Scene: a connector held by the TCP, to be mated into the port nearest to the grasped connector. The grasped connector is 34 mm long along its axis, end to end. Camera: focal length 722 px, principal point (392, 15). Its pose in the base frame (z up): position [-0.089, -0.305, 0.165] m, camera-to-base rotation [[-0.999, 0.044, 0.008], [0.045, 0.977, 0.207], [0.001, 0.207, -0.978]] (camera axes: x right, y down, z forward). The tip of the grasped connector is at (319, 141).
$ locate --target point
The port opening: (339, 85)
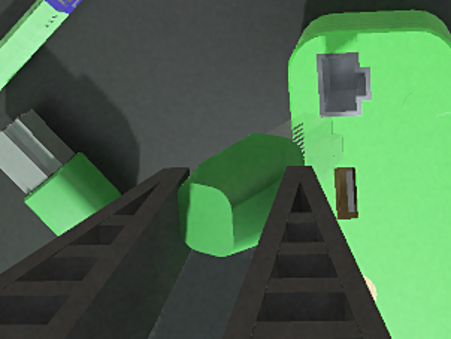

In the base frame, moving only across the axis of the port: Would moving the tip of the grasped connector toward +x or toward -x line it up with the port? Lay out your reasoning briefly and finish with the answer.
Move to the right ≈ 1.2 mm, along [-0.96, 0.29, 0.00]
Move further from the camera ≈ -8.1 mm, along [0.29, 0.96, 0.00]
x: 1.2 × -0.96 + -8.1 × 0.29 = -3.5 mm
=> -x
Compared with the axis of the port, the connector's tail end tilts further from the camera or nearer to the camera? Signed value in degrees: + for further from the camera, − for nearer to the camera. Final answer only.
7
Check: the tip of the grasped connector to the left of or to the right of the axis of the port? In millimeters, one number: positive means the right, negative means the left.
-1.2
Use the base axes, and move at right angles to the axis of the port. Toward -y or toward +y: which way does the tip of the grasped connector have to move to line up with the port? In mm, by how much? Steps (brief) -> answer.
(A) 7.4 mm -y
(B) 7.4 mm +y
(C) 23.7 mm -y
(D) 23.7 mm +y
Move to the right ≈ 1.2 mm, along [-0.96, 0.29, 0.00]
Move further from the camera ≈ -8.1 mm, along [0.29, 0.96, 0.00]
y: 1.2 × 0.29 + -8.1 × 0.96 = -7.4 mm
=> A
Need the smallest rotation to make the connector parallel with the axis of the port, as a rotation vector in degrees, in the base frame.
[-1, -25, 0]
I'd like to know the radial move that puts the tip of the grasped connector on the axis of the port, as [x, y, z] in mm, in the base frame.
[-3.4, -7.4, 0.0]
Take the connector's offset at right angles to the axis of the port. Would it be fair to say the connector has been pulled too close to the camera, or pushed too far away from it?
pushed
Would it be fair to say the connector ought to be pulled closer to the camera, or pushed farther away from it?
pulled
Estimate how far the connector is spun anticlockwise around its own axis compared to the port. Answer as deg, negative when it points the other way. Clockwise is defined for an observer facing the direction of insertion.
-2
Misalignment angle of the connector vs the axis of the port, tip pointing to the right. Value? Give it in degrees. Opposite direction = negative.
24
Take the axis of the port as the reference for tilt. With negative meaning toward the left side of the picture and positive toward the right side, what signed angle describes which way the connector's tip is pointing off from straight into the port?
+24°
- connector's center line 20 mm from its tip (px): (259, 182)
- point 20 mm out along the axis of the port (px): (331, 118)
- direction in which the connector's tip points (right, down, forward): [0.43, -0.19, 0.88]
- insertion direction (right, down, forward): [0.00, -0.21, 0.98]
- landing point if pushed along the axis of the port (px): (325, 119)
